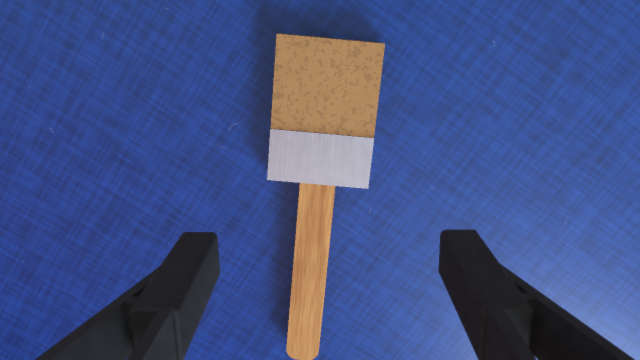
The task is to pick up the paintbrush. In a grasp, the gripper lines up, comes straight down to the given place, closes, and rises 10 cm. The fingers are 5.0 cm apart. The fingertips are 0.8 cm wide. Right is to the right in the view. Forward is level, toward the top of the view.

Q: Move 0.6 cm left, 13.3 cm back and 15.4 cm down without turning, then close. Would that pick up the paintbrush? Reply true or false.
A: false

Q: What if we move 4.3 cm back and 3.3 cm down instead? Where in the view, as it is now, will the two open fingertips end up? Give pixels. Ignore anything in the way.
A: (247, 338) and (408, 337)

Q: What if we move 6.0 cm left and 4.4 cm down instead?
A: (53, 194) and (215, 192)

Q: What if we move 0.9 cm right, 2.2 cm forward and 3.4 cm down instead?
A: (271, 129) and (452, 127)

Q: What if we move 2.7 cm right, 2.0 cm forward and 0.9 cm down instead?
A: (336, 161) and (552, 159)

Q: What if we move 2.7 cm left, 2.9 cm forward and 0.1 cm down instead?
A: (88, 129) and (319, 126)
